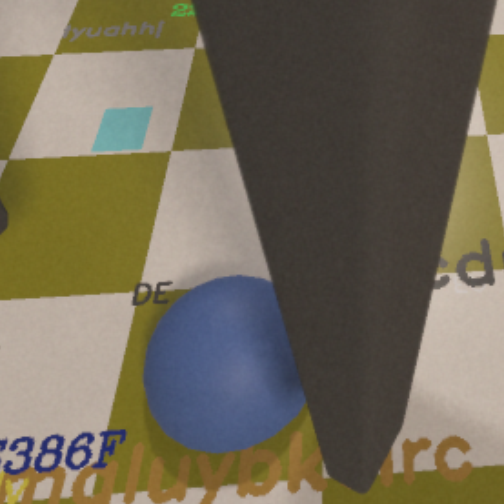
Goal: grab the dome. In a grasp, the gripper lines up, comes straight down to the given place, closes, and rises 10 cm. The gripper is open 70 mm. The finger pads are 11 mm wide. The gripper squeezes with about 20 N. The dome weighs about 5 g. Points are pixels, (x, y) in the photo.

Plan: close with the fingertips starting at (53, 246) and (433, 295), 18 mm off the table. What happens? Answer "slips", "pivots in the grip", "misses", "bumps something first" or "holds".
misses
